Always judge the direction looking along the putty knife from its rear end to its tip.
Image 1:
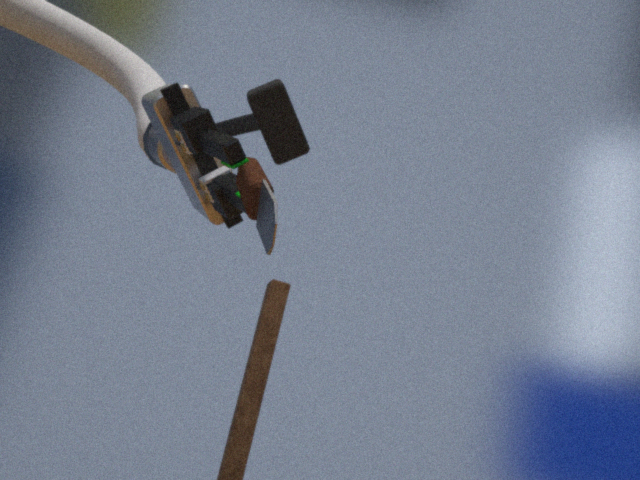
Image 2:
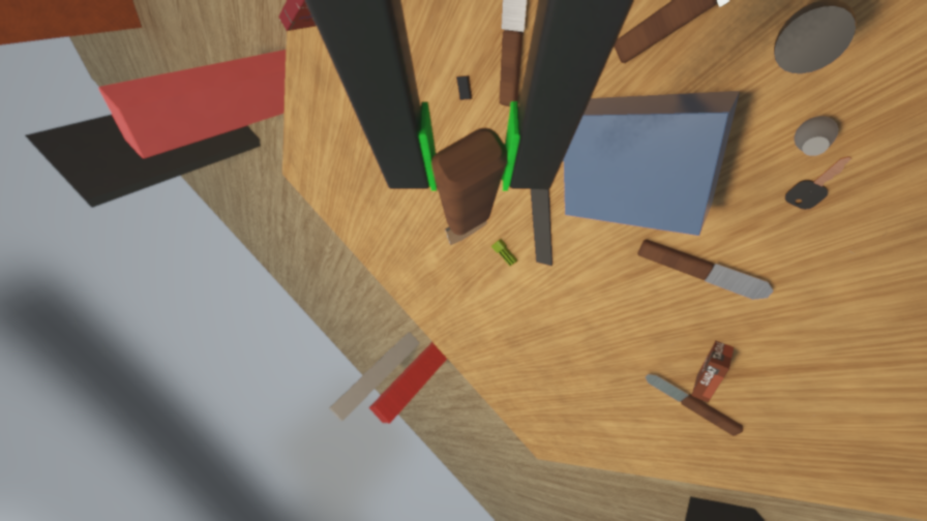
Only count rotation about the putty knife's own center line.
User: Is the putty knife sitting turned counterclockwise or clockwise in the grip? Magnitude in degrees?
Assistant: counterclockwise, 31 degrees

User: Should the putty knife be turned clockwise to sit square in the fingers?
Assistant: yes
